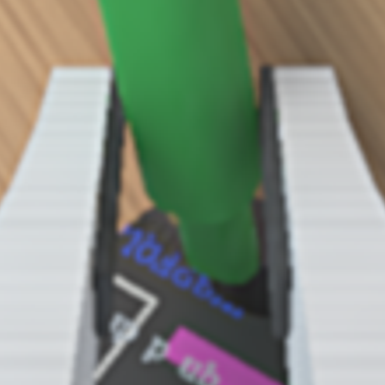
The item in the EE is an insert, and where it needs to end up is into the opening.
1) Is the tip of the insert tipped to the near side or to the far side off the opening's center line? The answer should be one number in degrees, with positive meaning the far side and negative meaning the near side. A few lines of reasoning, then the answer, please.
Tip at (223, 258)
30 mm back along its center line: (181, 54)
If it were straight, that would be at (188, 32)
The difference has a component of 19.4 px to the near side
At about 6.72 px/mm, that's 19.4 / 6.72 = 2.9 mm
Its back end leans asin(2.9 / 30) = 6° that way, so its tip points to the far side
So: 6
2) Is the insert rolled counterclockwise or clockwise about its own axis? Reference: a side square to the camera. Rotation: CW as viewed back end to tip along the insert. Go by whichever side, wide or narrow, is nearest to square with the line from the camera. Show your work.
Across its tip, its midline runs from (190, 248) to (256, 268)
Square to the camera, that would run from (188, 267) to (258, 249)
So it's rolled about 33° clockwise
So: clockwise
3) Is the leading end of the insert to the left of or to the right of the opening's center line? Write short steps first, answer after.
Tip at (223, 258), opening at (250, 285)
Gap along the axis ≈ 1.8 mm
Pushed straight in, it lands at (225, 270)
Its miss has a component of 23.4 px left
Scale that way ≈ 9.21 px/mm
Offset = 23.4 / 9.21 = 2.5 mm
So: left
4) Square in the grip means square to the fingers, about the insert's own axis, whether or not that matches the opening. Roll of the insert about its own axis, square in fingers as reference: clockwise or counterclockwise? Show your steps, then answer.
Across its tip, its midline runs from (190, 248) to (256, 268)
Square in the fingers, that would run from (187, 261) to (258, 254)
So it's rolled about 23° clockwise
So: clockwise
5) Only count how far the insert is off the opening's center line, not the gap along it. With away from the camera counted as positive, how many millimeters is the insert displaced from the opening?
2.4 mm
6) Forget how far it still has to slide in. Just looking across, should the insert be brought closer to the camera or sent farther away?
closer
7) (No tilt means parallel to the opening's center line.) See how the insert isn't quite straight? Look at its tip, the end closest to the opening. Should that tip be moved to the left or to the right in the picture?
Left
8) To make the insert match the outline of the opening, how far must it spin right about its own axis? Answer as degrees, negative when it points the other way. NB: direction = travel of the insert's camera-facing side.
-12
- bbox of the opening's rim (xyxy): [213, 256, 289, 315]
